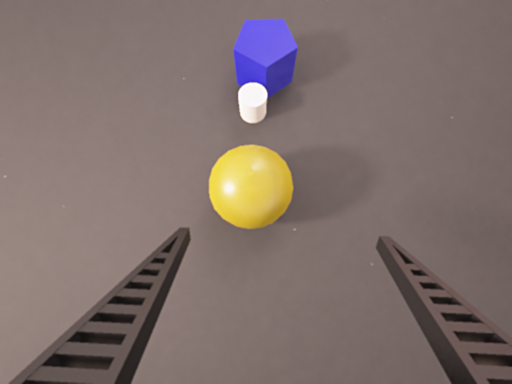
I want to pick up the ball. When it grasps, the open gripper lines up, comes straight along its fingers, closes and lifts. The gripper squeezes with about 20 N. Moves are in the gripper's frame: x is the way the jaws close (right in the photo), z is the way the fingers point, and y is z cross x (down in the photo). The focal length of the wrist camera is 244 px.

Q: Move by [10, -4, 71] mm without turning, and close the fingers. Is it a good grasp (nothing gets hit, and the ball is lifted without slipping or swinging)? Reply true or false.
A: false
